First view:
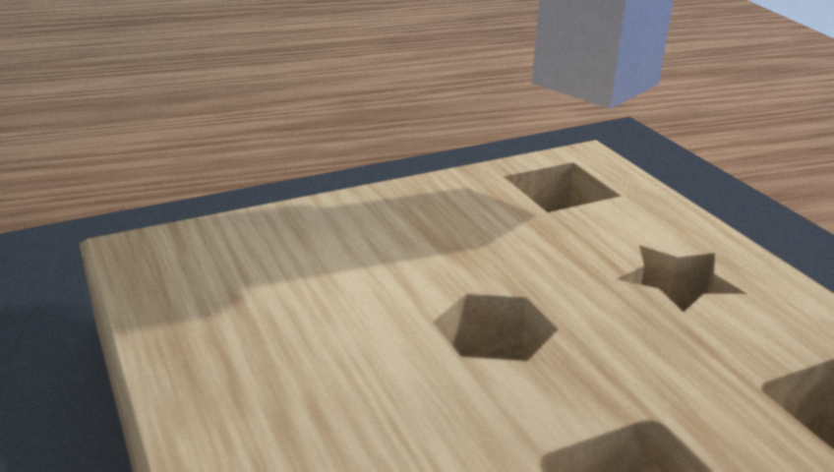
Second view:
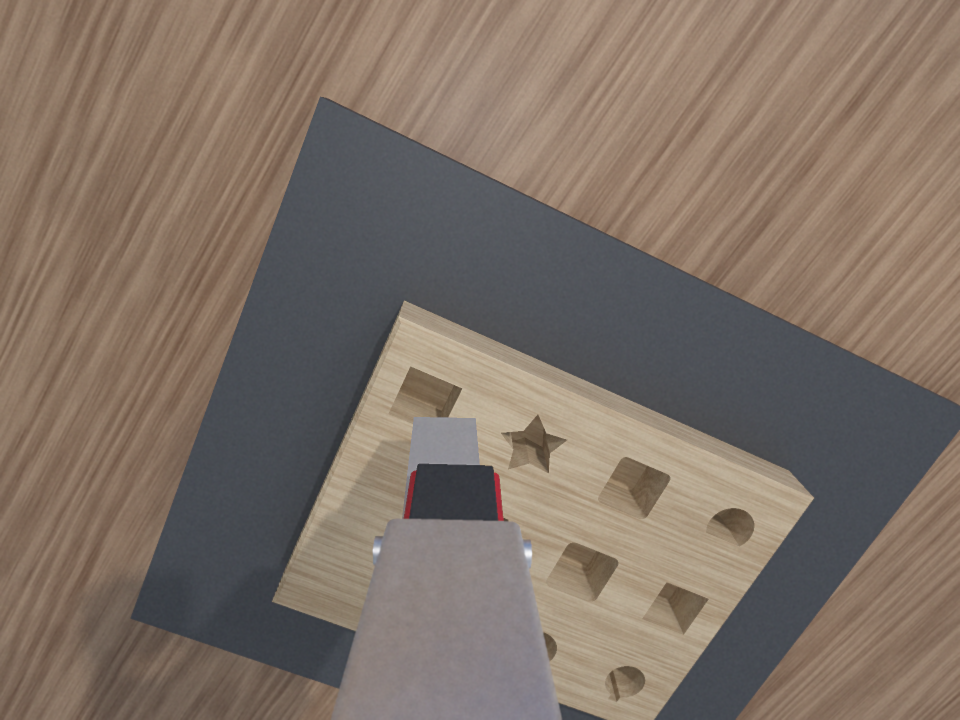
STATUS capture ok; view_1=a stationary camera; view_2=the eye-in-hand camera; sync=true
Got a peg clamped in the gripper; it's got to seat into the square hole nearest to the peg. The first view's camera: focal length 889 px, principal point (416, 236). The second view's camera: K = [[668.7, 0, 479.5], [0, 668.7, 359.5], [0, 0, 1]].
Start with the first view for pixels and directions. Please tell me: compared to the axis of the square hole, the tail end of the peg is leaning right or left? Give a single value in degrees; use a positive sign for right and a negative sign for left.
1.0
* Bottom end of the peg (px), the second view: (444, 445)
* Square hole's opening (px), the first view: (561, 186)
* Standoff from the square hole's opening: 27.4 mm
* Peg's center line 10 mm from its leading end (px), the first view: (601, 36)
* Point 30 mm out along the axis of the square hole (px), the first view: (573, 60)
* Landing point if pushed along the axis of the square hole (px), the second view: (446, 409)
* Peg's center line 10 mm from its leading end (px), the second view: (443, 460)

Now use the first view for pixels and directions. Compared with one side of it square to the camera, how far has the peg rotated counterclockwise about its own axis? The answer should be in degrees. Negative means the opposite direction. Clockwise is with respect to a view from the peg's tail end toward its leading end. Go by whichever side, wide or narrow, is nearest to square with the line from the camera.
-30.0

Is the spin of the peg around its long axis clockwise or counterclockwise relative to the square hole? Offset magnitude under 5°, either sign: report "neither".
Counterclockwise

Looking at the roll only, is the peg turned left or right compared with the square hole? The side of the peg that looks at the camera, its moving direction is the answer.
Right
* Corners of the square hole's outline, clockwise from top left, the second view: (410, 366), (462, 388), (439, 435), (388, 413)
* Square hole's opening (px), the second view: (425, 401)
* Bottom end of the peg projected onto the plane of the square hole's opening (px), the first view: (582, 200)

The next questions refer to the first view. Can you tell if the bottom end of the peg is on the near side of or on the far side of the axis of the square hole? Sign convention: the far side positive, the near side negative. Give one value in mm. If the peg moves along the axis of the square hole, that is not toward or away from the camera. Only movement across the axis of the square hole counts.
-6.3
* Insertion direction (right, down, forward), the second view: [-0.02, -0.34, 0.94]
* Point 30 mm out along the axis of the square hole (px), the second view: (419, 440)
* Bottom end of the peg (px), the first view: (595, 83)

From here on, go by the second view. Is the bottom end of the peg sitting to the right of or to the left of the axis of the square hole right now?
Right

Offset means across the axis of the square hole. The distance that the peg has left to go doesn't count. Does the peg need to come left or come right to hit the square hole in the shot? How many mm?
Left, 7.7 mm

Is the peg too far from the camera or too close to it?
Too far from the camera, by 2.2 mm.
